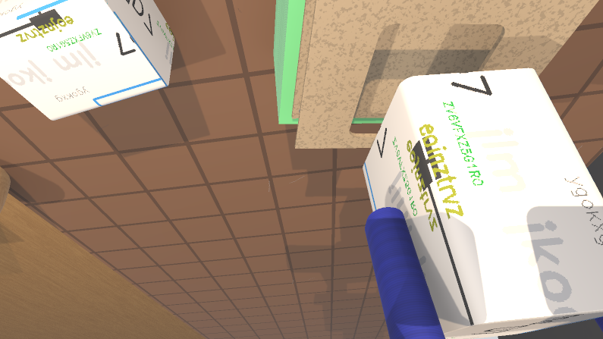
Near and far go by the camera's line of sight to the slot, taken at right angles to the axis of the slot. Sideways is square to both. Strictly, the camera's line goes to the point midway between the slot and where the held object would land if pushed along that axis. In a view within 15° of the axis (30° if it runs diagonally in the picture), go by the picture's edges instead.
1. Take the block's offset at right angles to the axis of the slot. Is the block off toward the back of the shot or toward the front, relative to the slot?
Toward the front
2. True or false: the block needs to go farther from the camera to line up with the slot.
True
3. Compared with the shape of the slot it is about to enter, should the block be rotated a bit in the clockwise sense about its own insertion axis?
Yes
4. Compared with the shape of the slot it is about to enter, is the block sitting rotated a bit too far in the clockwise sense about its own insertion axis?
No
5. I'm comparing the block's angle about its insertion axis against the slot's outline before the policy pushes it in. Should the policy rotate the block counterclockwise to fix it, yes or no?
No.
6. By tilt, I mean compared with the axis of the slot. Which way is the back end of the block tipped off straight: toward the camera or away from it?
The back end is tipped away from the camera.
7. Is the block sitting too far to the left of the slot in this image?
No
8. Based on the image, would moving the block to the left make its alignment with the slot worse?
No
